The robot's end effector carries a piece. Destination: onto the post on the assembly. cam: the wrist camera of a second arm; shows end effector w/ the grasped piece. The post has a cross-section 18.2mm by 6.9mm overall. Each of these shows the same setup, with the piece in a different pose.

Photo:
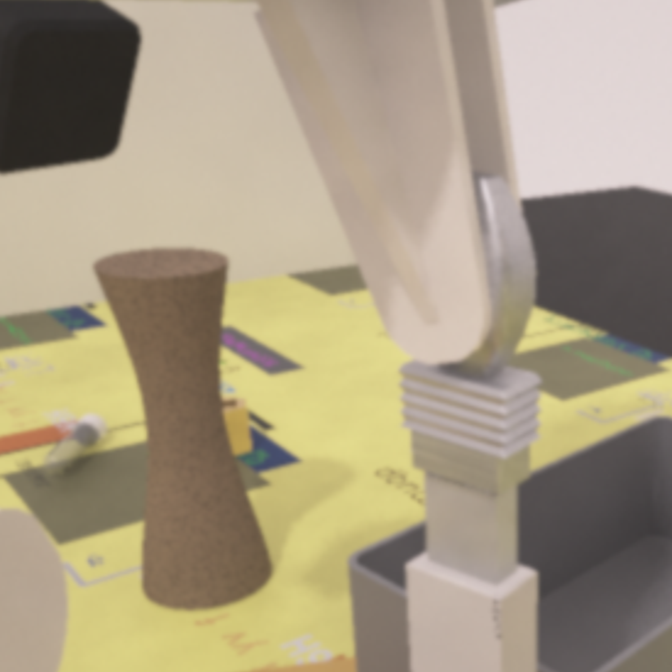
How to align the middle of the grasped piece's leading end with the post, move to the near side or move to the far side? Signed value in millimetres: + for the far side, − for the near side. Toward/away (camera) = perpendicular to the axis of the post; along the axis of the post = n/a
0.0
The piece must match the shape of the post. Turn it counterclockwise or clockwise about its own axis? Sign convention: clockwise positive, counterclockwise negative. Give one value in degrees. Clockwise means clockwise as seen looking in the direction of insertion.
0
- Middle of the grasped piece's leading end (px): [470, 472]
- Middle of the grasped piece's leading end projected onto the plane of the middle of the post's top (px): [470, 478]

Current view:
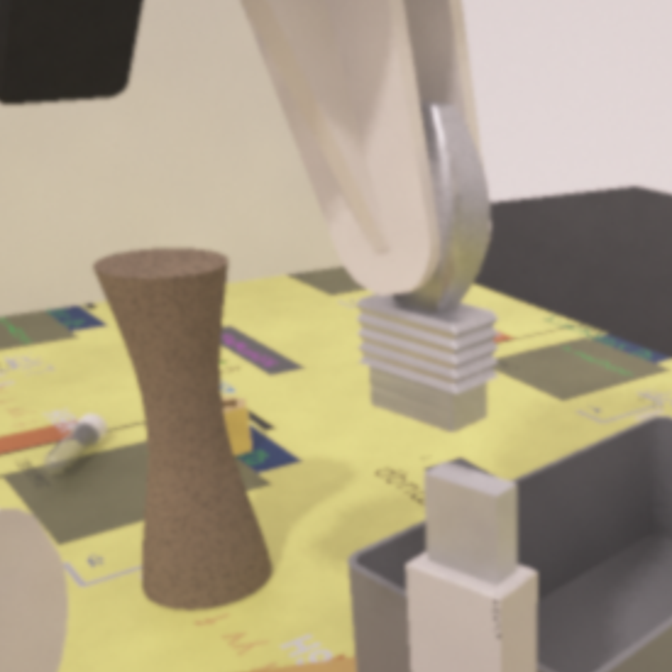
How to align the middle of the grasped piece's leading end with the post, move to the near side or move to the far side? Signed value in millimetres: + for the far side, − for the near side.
-5.2
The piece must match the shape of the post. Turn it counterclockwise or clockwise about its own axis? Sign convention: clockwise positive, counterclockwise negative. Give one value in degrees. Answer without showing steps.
-3
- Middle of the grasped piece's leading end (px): [428, 411]
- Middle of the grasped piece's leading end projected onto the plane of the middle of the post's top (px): [430, 468]

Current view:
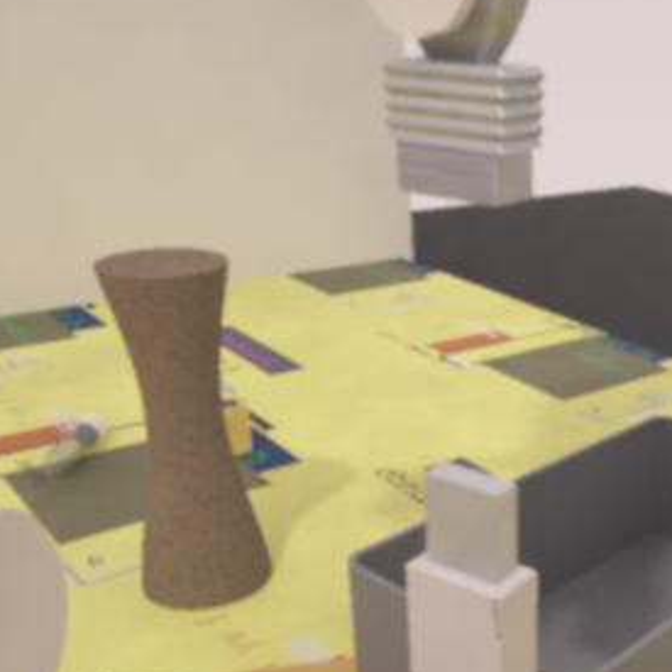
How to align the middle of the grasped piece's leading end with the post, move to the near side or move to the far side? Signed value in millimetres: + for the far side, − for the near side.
0.0
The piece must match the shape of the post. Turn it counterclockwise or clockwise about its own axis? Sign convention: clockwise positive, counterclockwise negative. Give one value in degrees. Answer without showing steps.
0
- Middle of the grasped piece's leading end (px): [465, 194]
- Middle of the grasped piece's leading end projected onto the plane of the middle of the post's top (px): [470, 478]

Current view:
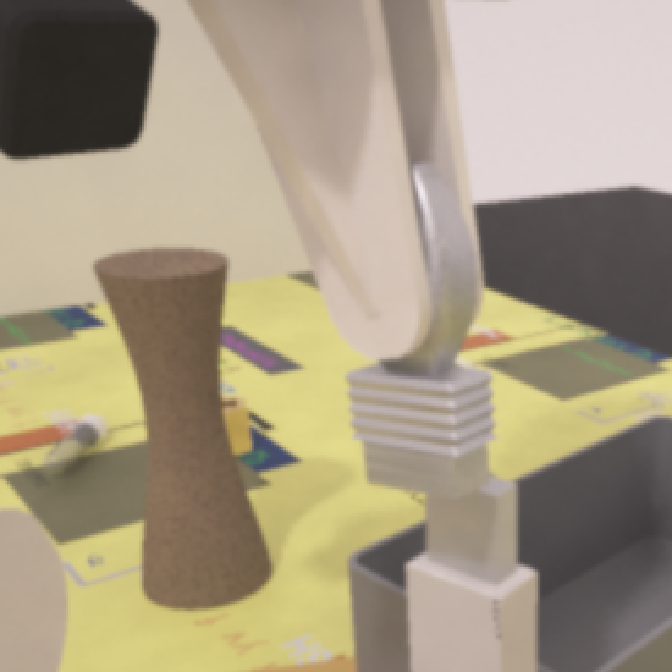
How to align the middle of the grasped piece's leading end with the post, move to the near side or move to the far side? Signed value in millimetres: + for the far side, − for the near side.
9.1
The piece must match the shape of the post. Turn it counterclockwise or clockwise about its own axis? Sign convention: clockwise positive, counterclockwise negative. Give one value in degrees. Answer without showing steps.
0
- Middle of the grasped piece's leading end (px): [428, 483]
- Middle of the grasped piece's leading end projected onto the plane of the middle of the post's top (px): [428, 500]

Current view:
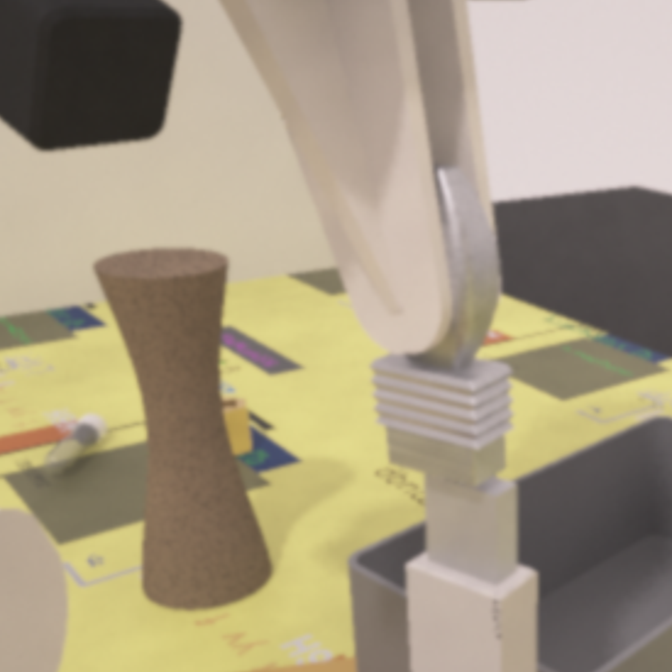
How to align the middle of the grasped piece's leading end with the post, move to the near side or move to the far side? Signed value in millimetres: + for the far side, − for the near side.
-1.4
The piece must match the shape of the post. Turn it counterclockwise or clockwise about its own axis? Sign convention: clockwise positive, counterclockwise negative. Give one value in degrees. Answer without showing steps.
0
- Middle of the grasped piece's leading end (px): [447, 465]
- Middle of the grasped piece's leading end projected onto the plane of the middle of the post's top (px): [447, 475]

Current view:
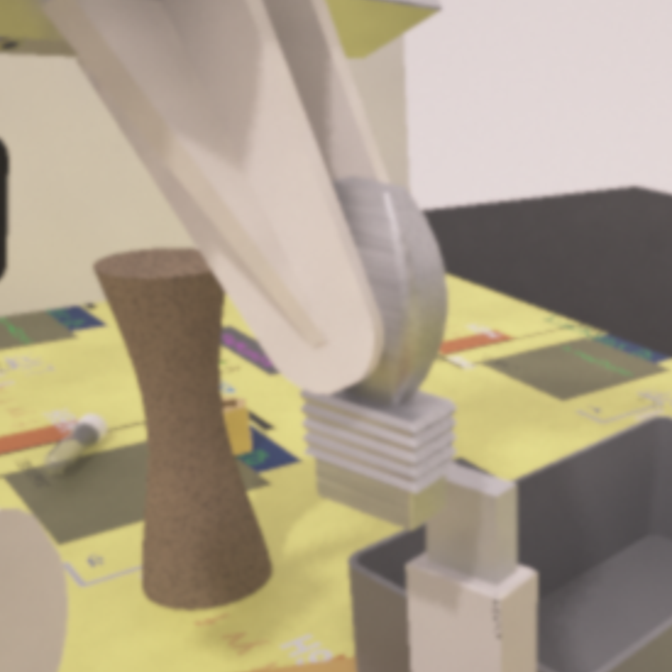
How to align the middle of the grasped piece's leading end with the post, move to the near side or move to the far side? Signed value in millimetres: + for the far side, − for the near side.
12.6
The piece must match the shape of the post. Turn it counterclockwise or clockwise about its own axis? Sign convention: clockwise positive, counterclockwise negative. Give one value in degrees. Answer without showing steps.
3
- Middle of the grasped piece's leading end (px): [381, 501]
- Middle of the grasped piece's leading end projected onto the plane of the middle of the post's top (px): [382, 511]

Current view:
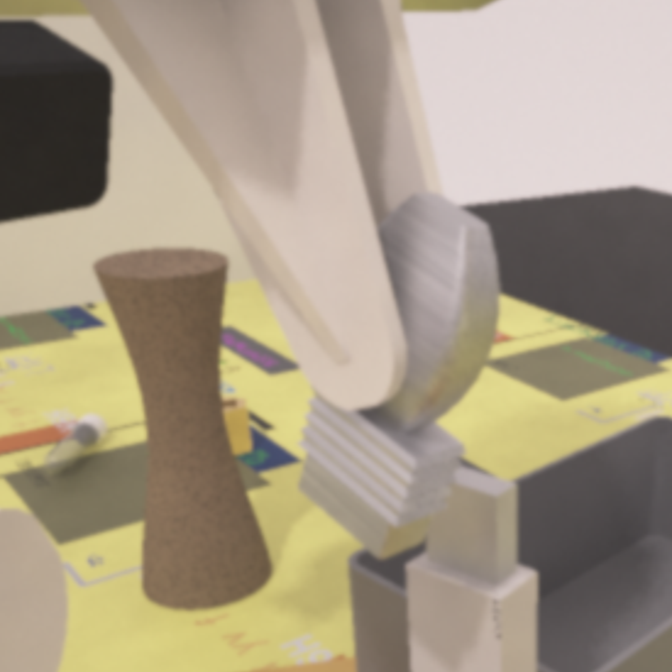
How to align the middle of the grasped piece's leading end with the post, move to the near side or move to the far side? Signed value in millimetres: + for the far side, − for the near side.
21.3
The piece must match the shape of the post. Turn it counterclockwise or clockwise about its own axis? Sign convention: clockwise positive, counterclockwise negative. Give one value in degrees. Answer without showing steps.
-5
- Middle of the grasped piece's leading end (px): [360, 515]
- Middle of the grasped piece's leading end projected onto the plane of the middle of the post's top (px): [361, 535]

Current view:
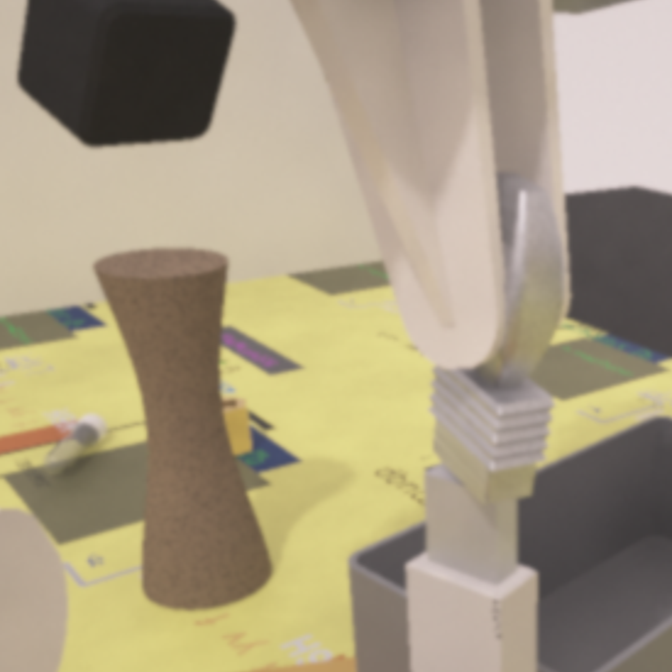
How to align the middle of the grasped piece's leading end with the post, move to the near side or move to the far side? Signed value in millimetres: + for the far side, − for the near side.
1.6
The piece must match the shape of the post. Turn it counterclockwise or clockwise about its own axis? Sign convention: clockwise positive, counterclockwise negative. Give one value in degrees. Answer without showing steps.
-23
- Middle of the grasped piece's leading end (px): [480, 473]
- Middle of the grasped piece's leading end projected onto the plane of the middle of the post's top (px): [480, 481]
